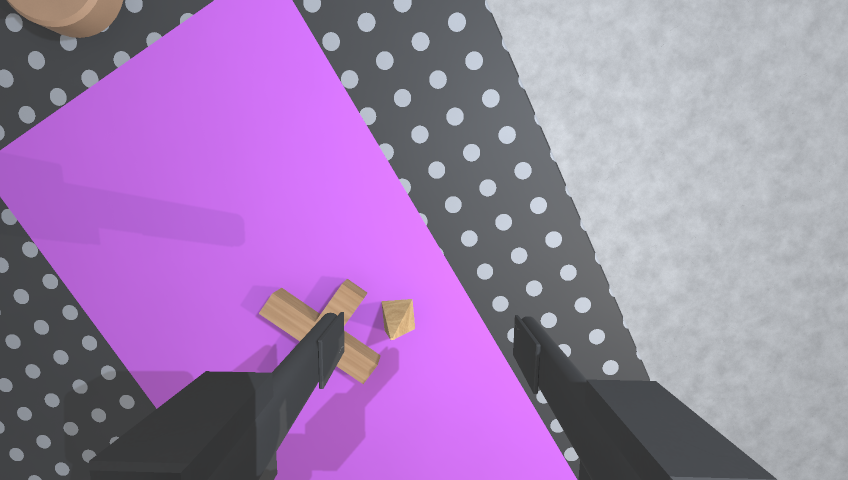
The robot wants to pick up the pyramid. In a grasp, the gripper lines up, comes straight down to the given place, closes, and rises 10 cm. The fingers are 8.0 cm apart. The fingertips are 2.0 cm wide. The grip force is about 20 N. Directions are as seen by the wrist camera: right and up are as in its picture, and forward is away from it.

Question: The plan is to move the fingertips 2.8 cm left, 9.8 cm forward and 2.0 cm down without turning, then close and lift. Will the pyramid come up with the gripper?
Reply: No

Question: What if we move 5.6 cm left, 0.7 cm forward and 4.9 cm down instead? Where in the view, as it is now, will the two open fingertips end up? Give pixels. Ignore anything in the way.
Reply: [234, 426] and [396, 430]

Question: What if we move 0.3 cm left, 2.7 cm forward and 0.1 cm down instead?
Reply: [351, 319] and [495, 321]

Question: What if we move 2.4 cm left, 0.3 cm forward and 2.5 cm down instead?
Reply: [297, 381] and [462, 385]

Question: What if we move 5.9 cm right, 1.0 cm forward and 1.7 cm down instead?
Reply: [466, 360] and [625, 363]

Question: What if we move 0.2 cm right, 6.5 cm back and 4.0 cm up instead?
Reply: [294, 253] and [587, 257]

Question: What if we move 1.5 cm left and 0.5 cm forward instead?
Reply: [315, 328] and [479, 332]

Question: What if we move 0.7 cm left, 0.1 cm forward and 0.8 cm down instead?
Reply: [329, 347] and [497, 351]
